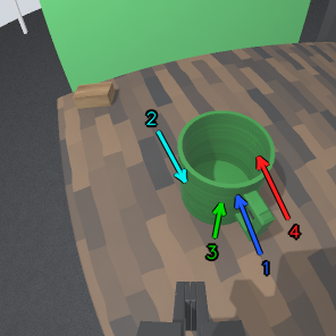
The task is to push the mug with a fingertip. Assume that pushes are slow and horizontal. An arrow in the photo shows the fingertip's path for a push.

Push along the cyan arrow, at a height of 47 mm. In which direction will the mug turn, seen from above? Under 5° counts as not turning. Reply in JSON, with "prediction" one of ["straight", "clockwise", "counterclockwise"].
{"prediction": "counterclockwise"}
